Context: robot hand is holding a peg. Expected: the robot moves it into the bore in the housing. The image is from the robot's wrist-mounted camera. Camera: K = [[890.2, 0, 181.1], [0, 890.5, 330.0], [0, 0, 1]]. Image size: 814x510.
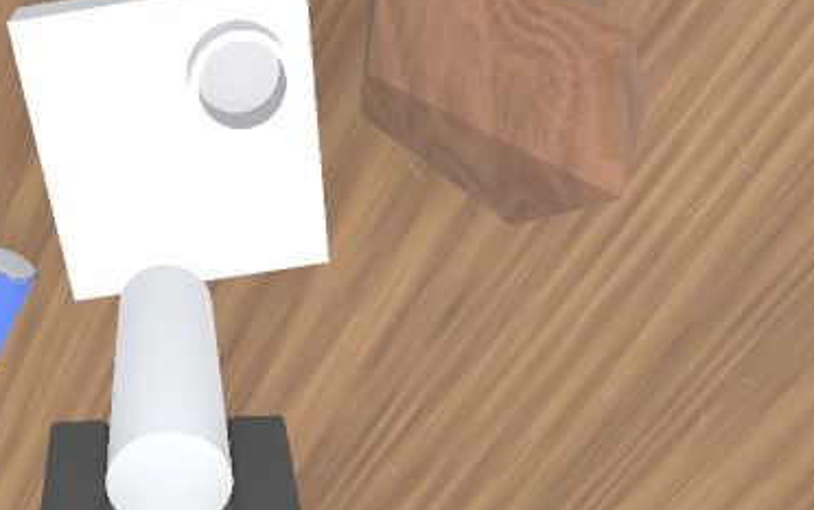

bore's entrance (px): (242, 85)
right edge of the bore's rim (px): (286, 78)
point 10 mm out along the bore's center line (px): (246, 98)
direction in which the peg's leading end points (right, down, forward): [-0.03, -0.49, 0.87]
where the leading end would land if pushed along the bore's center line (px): (162, 200)
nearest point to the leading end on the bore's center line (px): (270, 165)

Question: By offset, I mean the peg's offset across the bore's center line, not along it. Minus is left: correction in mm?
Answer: 20.3 mm

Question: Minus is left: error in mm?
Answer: -20.3 mm

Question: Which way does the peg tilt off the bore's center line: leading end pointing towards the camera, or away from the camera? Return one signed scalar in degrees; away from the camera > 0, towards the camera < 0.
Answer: 0.0

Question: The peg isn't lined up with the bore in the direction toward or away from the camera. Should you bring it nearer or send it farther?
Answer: Nearer

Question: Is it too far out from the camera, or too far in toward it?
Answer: Too far out from the camera, 21.6 mm.
